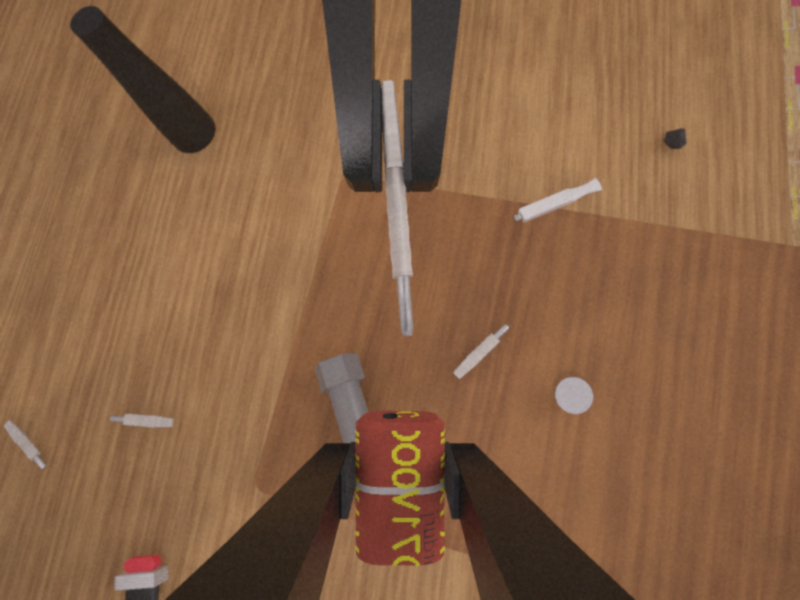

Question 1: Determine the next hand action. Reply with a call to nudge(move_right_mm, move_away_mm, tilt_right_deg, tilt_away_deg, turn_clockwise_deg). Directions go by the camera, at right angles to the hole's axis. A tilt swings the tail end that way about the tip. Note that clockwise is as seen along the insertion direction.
nudge(-4.1, 9.1, 5, -3, 5)
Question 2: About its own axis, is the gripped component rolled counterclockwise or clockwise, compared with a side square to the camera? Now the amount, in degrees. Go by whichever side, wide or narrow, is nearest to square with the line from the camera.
counterclockwise, 5 degrees
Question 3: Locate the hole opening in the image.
[390, 415]
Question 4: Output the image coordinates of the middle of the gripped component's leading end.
[407, 335]
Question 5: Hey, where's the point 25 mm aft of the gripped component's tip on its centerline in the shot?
[398, 226]
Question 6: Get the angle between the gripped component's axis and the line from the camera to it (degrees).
88 degrees
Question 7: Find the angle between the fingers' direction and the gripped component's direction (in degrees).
5 degrees
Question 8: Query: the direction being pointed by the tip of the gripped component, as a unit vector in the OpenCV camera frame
[0.08, 1.00, -0.04]
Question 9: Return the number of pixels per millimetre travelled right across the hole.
4.1
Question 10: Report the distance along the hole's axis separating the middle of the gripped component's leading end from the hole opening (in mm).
20.7 mm
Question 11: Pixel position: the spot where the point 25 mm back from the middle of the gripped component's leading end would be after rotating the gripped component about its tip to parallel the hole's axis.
[407, 224]
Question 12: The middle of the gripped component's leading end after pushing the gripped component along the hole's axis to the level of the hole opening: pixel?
[407, 426]
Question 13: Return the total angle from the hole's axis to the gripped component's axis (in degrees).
6 degrees
